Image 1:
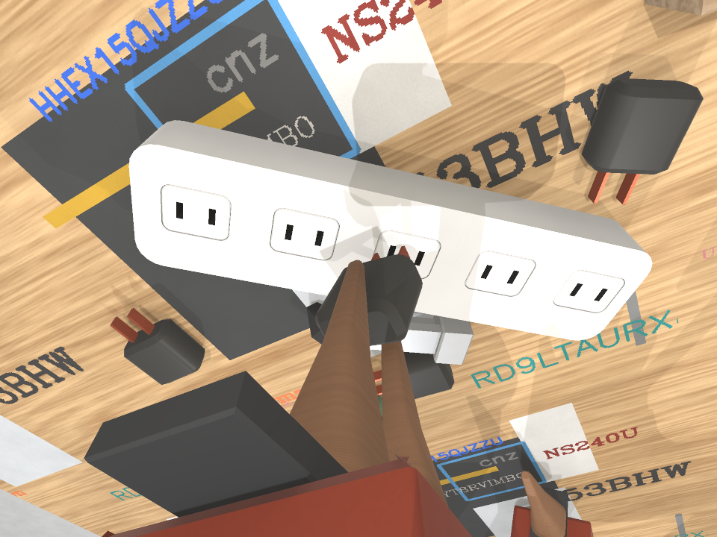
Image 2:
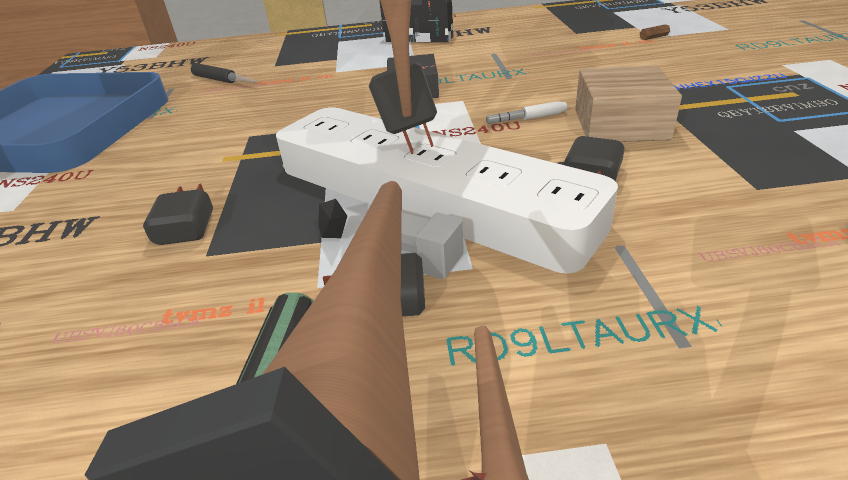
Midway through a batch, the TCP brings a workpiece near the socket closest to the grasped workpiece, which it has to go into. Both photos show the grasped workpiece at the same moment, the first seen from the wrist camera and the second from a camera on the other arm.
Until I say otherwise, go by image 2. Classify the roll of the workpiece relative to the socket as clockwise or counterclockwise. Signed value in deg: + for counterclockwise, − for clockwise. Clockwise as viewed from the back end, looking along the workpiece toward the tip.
40
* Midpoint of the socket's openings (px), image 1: (405, 255)
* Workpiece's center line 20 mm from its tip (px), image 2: (410, 118)
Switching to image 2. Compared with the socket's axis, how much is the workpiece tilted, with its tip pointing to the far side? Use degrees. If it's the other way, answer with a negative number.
-9
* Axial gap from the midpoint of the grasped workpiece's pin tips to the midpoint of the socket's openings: 2.3 mm
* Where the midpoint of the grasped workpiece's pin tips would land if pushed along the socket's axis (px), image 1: (392, 252)
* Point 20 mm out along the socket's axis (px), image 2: (427, 124)
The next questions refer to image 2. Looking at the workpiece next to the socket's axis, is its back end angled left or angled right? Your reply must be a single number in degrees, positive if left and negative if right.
15
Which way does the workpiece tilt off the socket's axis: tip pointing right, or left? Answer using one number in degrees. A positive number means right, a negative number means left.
15
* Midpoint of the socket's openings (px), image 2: (430, 154)
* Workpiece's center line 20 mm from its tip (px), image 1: (379, 282)
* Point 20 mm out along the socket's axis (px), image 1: (409, 284)
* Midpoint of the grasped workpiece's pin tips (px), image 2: (422, 148)
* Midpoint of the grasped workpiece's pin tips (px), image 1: (392, 255)
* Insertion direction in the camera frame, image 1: [0.00, -0.60, 0.80]
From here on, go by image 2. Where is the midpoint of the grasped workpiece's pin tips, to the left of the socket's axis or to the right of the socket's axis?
Left
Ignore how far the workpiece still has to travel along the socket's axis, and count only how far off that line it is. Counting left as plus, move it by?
-4.4 mm
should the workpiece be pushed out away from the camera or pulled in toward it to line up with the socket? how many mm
pulled in toward the camera, 4.1 mm
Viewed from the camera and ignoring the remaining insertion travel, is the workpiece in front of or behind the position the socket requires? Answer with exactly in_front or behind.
behind
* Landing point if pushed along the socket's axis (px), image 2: (422, 152)
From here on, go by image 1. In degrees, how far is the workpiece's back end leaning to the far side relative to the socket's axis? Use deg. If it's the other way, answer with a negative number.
-5
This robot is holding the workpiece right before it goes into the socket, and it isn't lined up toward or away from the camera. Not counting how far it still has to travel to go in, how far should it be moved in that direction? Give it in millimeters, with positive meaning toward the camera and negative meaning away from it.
-2.7 mm
